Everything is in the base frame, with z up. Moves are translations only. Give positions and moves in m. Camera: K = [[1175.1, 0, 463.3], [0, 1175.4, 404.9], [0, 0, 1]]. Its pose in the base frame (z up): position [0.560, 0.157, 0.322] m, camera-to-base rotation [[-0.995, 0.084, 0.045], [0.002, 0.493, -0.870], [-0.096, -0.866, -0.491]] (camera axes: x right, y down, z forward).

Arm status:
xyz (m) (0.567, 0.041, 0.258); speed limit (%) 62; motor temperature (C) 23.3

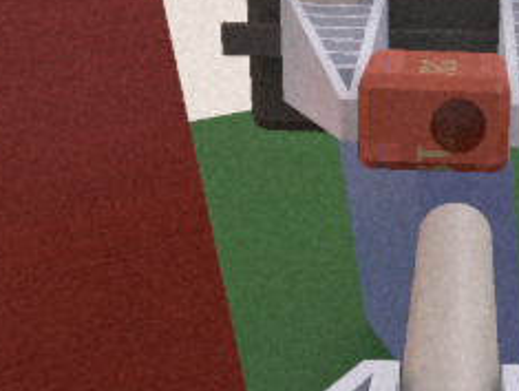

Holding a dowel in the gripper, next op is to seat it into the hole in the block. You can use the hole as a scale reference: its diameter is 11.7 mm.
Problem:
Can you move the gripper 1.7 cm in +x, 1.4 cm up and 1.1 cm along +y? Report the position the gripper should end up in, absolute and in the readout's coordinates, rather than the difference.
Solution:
(0.584, 0.052, 0.272)

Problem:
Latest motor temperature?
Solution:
23.3 C
